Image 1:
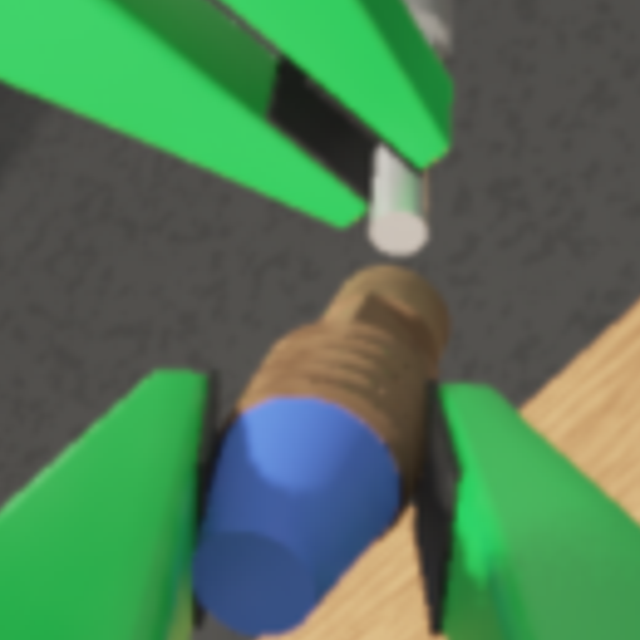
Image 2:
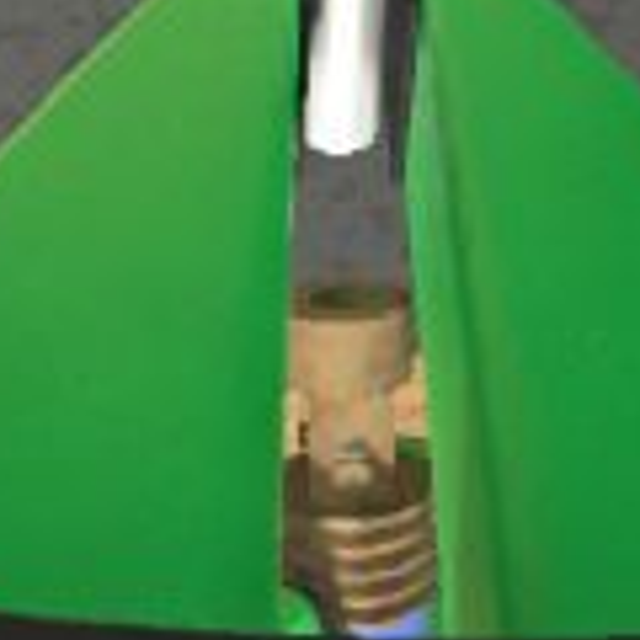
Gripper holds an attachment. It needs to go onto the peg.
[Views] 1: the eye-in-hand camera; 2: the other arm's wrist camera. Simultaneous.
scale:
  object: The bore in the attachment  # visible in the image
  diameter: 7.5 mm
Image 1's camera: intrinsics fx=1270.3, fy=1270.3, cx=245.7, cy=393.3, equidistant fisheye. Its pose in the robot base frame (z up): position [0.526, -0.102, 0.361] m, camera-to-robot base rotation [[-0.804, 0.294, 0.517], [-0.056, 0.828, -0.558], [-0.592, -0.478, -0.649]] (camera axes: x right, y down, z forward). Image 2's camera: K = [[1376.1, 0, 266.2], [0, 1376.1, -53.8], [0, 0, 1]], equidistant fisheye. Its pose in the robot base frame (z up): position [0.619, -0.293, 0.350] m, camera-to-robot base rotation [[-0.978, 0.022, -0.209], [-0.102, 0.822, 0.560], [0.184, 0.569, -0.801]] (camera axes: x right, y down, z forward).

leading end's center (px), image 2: (345, 297)
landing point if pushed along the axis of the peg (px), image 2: (359, 142)
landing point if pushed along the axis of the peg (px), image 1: (400, 216)
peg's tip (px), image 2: (337, 131)
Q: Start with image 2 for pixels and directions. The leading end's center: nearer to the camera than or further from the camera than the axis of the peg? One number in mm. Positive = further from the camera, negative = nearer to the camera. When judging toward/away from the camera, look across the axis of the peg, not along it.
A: -1.6
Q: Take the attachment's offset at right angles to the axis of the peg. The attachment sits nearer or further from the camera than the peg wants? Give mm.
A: Nearer, 1.6 mm.
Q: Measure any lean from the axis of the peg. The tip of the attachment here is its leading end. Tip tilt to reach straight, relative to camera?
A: 20° toward the camera.
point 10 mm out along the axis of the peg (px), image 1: (394, 286)
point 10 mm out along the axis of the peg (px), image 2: (331, 216)
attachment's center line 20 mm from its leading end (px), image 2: (352, 473)
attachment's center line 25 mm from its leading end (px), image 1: (336, 426)
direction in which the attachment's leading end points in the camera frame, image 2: [-0.05, -1.00, -0.08]
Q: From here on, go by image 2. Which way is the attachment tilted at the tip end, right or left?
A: Left
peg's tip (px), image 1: (398, 232)
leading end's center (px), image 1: (392, 320)
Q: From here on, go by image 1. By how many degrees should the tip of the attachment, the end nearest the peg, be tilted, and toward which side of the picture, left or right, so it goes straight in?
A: 10° to the left
